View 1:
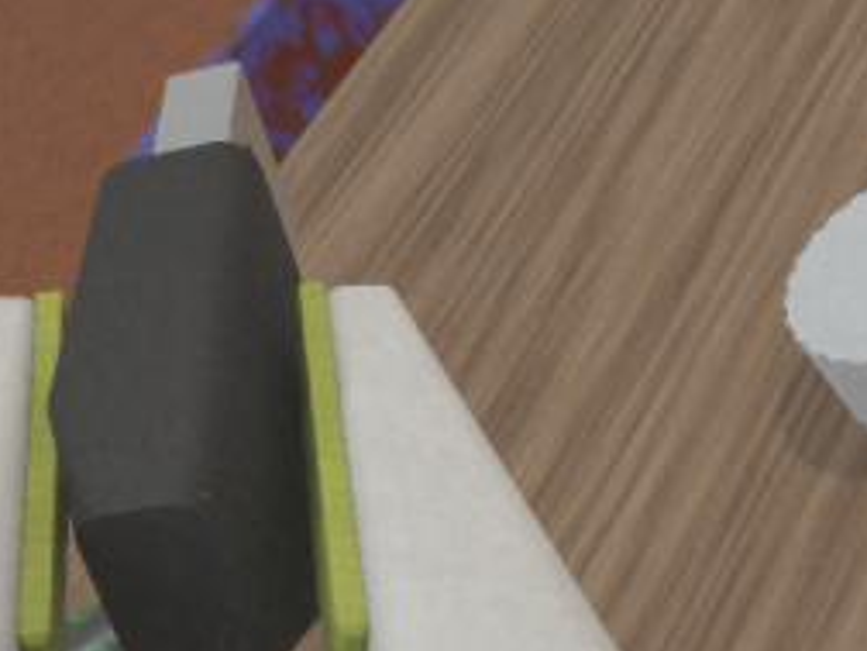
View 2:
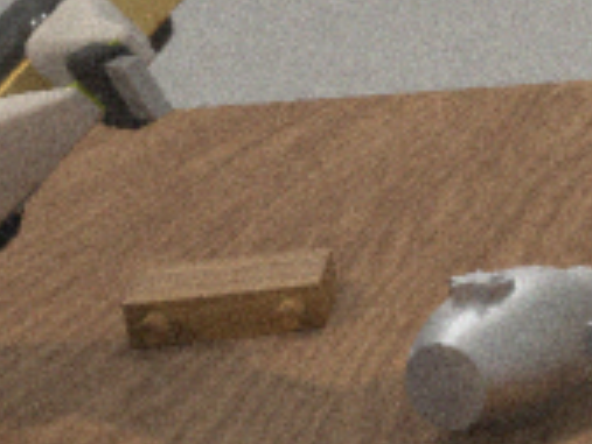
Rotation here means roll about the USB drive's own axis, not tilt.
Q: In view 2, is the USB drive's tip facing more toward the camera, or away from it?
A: Toward

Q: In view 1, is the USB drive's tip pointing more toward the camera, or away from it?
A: Away

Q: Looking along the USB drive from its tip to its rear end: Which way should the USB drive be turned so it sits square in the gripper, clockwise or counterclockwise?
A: Counterclockwise

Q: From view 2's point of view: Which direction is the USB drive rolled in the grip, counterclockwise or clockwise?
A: Clockwise

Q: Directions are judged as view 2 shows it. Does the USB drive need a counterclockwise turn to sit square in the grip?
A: Yes
